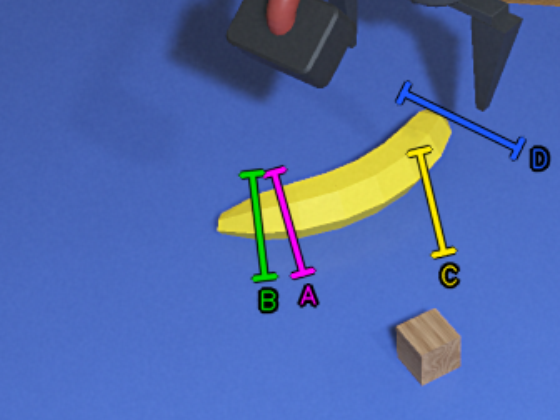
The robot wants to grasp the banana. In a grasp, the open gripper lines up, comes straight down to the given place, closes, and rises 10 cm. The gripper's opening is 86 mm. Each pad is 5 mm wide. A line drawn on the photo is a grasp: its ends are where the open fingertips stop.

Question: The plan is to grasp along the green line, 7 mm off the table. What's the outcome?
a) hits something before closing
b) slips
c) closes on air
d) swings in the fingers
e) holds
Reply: e
